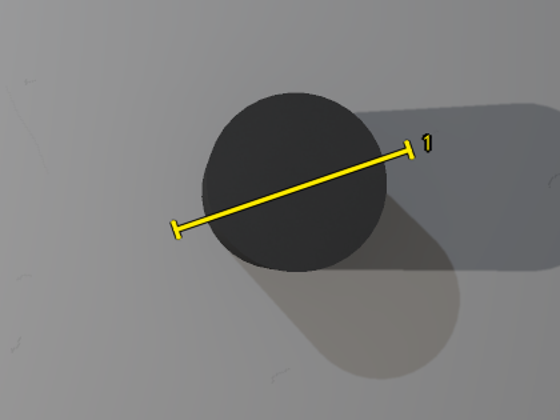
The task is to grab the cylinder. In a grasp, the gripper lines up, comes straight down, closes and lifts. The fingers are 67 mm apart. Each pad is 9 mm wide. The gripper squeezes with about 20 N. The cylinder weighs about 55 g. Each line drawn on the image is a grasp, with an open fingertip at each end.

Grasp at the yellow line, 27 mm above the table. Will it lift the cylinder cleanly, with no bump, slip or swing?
Yes
